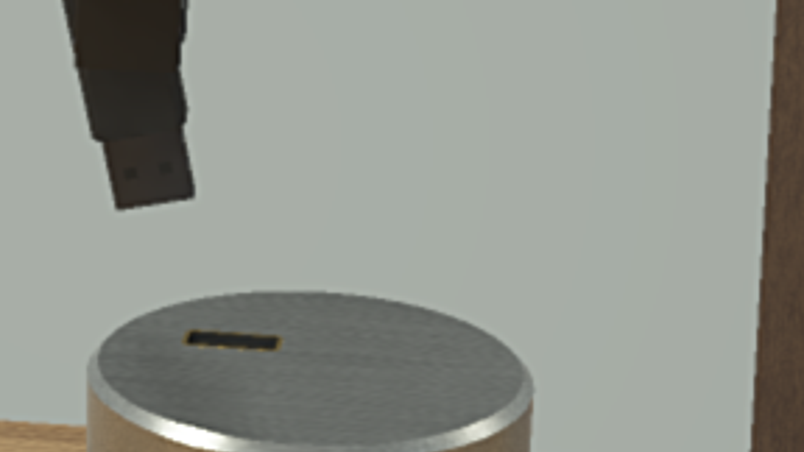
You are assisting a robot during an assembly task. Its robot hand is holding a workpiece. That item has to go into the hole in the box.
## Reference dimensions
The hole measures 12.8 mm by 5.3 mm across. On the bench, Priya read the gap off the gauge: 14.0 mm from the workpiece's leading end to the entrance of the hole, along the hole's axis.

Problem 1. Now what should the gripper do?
Swing the workpiece's rear end 11° right and 5° farther from the camera, pivoting on its tip. Turn it 6° clockwise, as seen from its rear end. Move the workpiece 11.6 mm right and 21.6 mm closer to the camera. Then slide it straight in.
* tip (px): (155, 200)
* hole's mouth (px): (232, 340)
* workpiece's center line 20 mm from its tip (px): (130, 75)
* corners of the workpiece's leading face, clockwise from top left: (117, 200), (195, 188), (194, 199), (115, 212)
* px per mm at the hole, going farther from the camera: 2.5
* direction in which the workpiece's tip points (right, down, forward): [0.19, 0.92, 0.34]
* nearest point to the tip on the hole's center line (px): (234, 246)
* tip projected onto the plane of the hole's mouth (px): (154, 288)
